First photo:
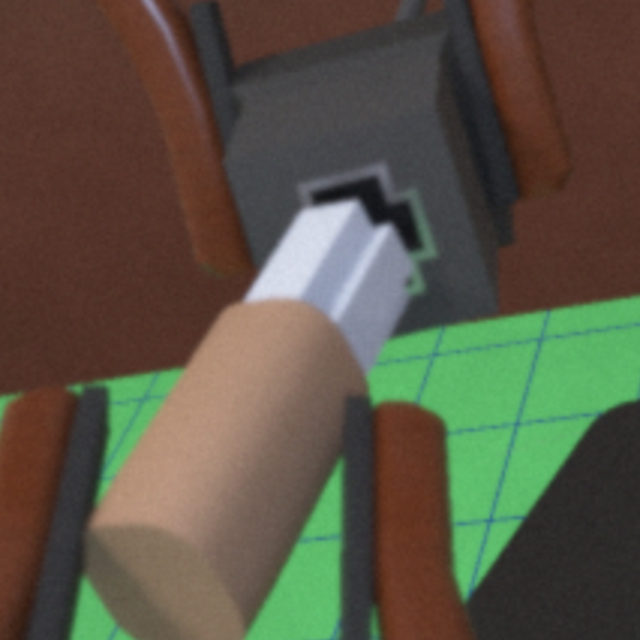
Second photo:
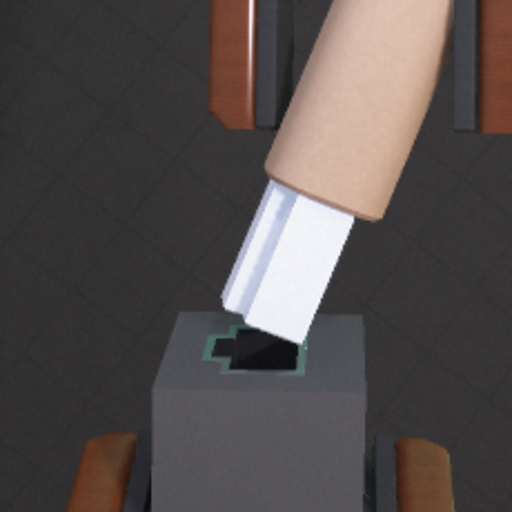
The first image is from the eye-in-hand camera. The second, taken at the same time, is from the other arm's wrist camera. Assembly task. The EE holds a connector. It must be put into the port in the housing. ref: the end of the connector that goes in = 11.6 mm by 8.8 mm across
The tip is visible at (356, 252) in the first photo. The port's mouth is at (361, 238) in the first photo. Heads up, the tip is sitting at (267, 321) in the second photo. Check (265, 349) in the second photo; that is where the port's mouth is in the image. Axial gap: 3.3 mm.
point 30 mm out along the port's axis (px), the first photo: (336, 400)
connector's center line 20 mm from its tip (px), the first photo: (272, 397)
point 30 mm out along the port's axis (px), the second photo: (269, 83)
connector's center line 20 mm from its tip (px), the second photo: (337, 154)
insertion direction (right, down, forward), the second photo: [-0.02, 0.99, 0.15]
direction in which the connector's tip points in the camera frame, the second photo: [-0.39, 0.92, -0.02]
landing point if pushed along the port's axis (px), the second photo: (267, 349)
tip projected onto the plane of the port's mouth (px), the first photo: (359, 237)
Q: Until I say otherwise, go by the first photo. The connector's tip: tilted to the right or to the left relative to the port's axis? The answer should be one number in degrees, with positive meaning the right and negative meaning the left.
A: 15
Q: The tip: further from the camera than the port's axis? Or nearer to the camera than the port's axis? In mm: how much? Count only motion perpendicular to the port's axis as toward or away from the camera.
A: 0.1 mm nearer
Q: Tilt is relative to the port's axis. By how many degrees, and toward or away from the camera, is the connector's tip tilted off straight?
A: 18 degrees, toward the camera.
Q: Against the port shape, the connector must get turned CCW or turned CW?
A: CW
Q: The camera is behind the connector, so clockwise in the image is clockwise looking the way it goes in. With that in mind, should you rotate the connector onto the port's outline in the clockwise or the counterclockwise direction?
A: Rotate it in the clockwise direction.
